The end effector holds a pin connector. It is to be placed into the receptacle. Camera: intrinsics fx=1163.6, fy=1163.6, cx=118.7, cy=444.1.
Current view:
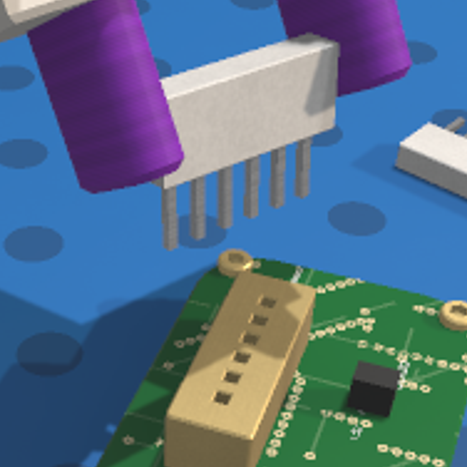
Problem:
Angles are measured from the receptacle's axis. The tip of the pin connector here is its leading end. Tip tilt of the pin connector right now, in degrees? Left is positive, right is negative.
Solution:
-4.5°

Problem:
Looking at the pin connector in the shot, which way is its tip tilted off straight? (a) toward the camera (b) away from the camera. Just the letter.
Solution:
a

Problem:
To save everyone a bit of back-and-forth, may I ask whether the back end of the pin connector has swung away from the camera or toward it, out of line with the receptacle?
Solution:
Away

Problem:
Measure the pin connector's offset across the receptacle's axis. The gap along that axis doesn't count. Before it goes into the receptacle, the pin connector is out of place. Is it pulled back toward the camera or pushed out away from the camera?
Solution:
Pulled back

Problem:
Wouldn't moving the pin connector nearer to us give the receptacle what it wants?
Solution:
No

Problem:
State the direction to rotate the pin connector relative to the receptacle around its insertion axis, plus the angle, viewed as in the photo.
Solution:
counterclockwise, 32.6°

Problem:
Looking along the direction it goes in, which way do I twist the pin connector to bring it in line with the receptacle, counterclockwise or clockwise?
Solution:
Twist it 32.6° counterclockwise.

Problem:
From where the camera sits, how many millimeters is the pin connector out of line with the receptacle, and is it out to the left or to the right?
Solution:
3.2 mm, to the left
